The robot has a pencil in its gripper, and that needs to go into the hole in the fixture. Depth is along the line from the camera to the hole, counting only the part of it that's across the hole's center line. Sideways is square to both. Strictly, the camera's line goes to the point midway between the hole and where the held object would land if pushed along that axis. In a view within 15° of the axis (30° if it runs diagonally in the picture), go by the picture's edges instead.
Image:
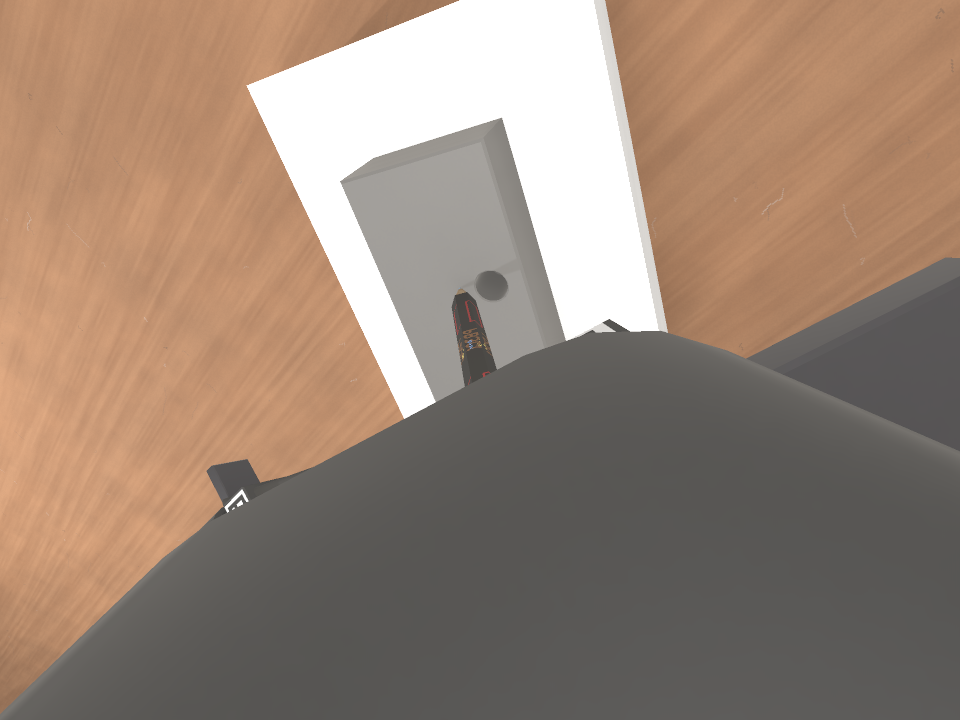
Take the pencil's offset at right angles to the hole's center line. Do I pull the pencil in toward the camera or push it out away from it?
Pull it in toward the camera, 6.5 mm.

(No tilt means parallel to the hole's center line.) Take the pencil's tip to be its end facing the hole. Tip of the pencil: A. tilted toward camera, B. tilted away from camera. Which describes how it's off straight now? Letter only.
B

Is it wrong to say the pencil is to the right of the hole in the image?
Yes

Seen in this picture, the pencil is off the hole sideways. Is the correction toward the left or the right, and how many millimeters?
Toward the right, 9.7 mm

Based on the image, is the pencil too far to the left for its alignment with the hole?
Yes

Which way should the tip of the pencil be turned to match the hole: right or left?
Right
